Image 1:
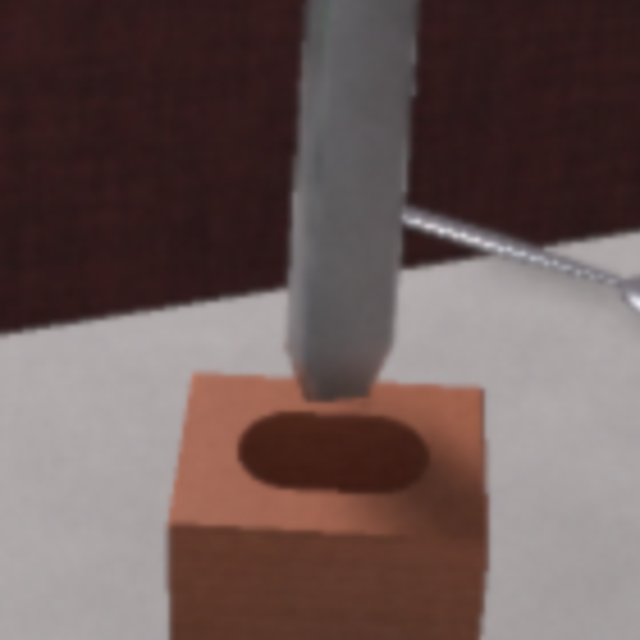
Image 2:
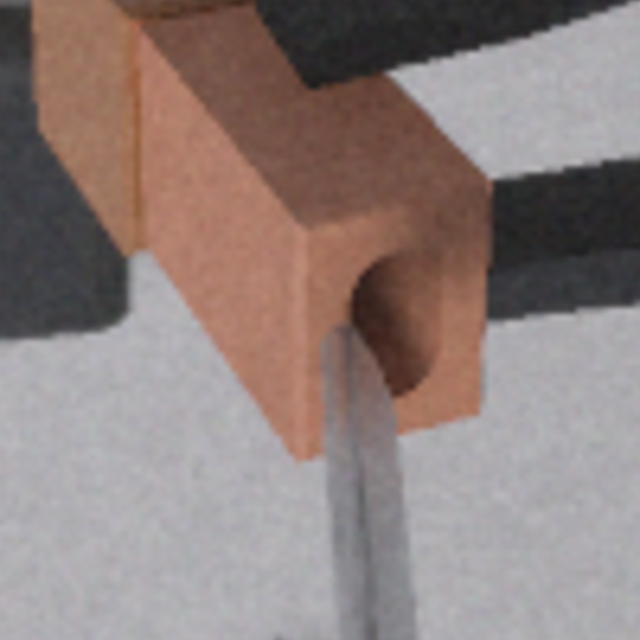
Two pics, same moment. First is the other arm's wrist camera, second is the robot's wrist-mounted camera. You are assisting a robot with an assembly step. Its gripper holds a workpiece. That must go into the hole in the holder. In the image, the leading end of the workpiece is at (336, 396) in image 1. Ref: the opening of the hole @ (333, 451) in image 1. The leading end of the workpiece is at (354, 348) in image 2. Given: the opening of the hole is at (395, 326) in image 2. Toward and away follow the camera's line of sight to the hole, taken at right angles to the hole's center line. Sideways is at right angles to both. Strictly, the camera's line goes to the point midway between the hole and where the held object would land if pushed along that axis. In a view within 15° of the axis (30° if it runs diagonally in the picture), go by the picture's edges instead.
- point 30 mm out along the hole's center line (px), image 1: (347, 106)
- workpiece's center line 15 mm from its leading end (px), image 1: (349, 200)
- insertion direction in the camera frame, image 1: [-0.03, 0.85, 0.53]
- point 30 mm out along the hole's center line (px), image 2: (578, 550)
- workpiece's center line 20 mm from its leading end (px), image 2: (367, 505)
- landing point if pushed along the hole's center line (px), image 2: (346, 338)
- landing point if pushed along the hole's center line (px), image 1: (336, 411)
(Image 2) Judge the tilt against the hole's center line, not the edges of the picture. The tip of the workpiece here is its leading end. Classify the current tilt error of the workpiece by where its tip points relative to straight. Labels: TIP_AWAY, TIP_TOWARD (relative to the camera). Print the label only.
TIP_AWAY
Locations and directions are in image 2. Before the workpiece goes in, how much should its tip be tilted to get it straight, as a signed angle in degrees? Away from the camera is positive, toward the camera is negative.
-12.8°
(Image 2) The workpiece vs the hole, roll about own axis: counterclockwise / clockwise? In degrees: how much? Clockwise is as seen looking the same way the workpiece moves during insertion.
29.2 degrees counterclockwise
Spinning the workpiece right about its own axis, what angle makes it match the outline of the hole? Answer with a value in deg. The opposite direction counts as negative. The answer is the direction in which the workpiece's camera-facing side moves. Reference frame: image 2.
29.2
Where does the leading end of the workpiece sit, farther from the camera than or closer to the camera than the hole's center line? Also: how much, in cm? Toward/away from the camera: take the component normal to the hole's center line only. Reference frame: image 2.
0.23 cm closer
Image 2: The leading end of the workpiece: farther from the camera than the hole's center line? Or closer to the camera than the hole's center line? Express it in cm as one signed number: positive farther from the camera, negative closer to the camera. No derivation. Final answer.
-0.23
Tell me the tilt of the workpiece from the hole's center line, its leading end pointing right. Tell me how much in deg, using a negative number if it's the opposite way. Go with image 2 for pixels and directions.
17.5
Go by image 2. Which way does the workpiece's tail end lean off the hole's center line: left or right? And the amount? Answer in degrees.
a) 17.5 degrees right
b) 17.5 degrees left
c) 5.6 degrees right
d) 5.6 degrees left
b
